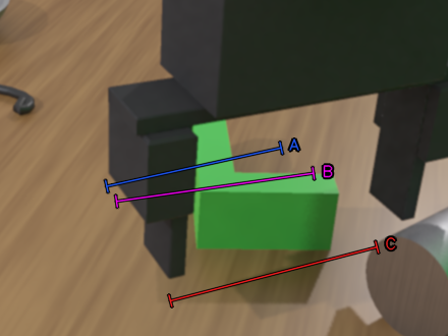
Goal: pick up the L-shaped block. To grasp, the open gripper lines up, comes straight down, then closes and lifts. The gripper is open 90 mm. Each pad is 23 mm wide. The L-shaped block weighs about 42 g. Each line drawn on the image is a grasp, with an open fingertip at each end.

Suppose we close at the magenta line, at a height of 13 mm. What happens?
It's held firmly, and lifts cleanly.
